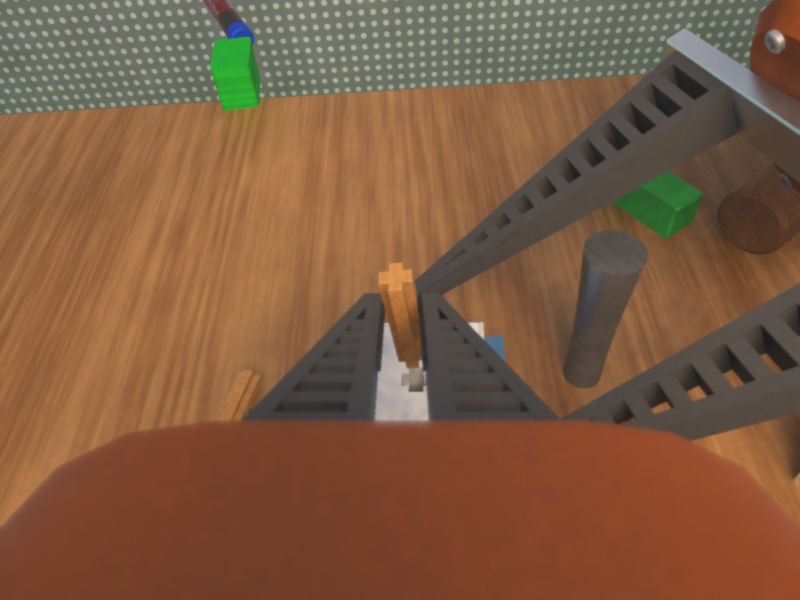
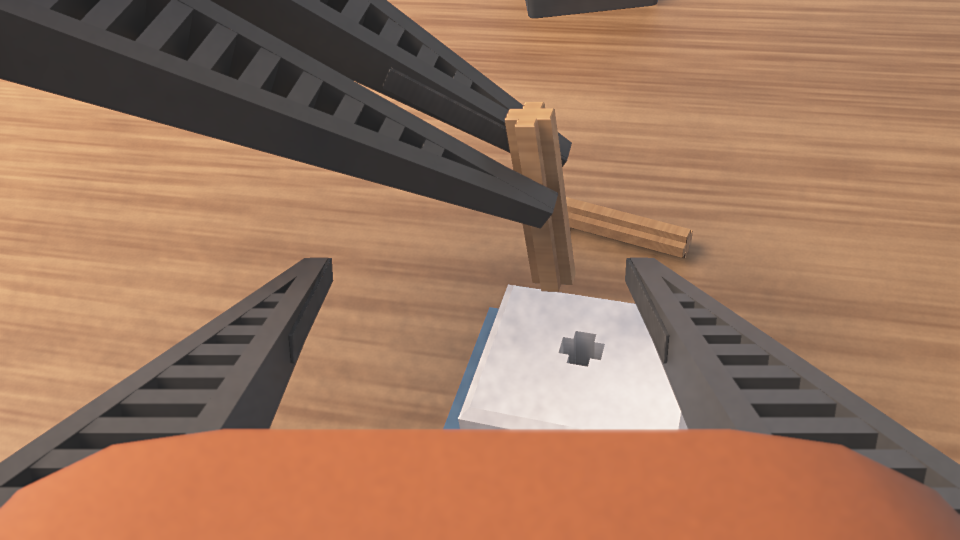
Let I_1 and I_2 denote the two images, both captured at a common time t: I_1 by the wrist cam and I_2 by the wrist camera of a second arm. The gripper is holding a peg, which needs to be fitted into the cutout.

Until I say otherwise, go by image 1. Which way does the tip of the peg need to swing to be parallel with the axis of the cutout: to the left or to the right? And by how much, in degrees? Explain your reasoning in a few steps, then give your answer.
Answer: Tip at (412, 356)
30 mm back along its center line: (398, 291)
If it were straight, that would be at (407, 280)
The difference has a component of 9.2 px to the left
At about 4.32 px/mm, that's 9.2 / 4.32 = 2.1 mm
Its tail end leans asin(2.1 / 30) = 4° that way, so its tip points to the right
Answer: 4° left
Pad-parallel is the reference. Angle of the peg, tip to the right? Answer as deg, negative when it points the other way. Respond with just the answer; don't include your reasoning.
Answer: 7
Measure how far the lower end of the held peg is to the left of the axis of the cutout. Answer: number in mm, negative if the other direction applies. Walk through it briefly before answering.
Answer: Tip at (412, 356), cutout at (416, 379)
Gap along the axis ≈ 19.2 mm
Pushed straight in, it lands at (415, 394)
Its miss has a component of 1.5 px to the left
Scale that way ≈ 3.39 px/mm
Offset = 1.5 / 3.39 = 0.4 mm
Answer: 0.4
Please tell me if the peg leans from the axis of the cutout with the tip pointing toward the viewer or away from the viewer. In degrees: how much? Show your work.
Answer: Tip at (412, 356)
30 mm back along its center line: (398, 291)
If it were straight, that would be at (407, 280)
The difference has a component of 9.4 px toward the viewer
At about 3.2 px/mm, that's 9.4 / 3.2 = 2.9 mm
Its tail end leans asin(2.9 / 30) = 6° that way, so its tip points away from the viewer
Answer: 6° away
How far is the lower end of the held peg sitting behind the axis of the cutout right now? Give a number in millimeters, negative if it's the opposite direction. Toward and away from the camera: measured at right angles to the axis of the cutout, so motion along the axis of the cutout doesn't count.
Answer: -5.2
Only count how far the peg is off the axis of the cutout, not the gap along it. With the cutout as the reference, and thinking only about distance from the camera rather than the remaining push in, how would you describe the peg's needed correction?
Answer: Further from the camera
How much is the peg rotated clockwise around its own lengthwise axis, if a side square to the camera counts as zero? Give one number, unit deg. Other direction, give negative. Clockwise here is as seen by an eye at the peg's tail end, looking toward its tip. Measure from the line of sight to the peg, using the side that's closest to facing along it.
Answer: 10
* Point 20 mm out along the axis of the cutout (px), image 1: (413, 338)
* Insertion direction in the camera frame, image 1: [0.06, 0.65, 0.76]
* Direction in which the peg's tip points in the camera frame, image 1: [0.12, 0.57, 0.81]
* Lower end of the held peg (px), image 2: (554, 279)
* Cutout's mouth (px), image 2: (581, 348)
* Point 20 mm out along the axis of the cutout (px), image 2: (581, 280)
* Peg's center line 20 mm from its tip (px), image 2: (541, 193)
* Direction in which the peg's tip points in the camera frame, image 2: [0.17, 0.76, 0.63]
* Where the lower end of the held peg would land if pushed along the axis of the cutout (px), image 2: (556, 344)
